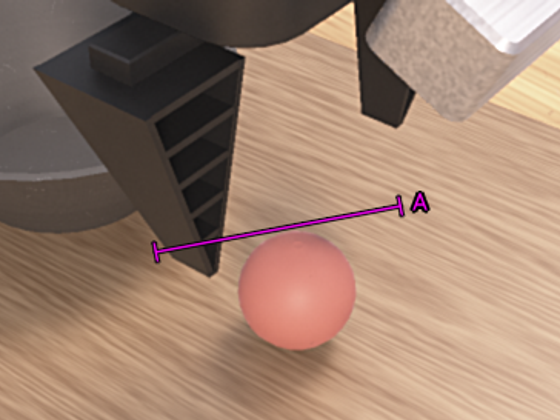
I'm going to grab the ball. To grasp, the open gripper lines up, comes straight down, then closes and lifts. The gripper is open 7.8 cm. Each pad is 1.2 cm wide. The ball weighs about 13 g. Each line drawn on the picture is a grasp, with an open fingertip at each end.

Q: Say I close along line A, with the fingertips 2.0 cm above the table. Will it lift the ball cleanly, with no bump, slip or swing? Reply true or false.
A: false
